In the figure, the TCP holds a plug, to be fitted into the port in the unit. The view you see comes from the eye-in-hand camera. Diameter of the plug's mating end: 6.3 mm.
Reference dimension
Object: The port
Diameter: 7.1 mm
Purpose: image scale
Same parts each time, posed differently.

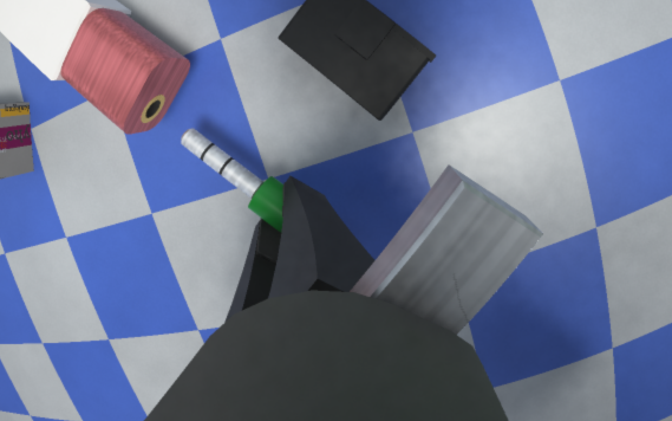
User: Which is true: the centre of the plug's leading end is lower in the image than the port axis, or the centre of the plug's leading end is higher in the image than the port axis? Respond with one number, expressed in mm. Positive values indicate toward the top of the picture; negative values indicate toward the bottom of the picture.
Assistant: 0.1
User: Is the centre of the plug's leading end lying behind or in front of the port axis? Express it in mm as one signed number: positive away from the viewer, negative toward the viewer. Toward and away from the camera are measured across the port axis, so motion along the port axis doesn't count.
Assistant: -0.2
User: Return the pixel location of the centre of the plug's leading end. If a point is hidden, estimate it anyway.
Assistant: (185, 134)
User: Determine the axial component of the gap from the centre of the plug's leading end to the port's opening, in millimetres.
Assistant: 14.5 mm

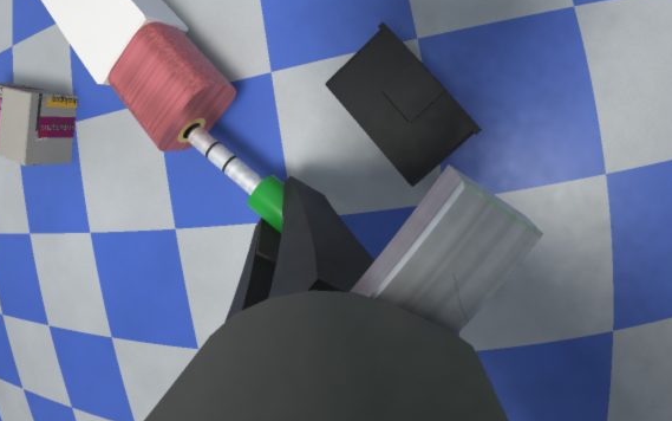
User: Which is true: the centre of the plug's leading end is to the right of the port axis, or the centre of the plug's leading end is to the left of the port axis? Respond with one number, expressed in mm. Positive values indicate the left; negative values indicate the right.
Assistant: 0.0
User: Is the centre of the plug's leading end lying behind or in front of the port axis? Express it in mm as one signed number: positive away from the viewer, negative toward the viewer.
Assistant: -0.1
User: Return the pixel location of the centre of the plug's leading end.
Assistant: (193, 132)
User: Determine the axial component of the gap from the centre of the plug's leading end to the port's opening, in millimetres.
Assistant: 1.1 mm
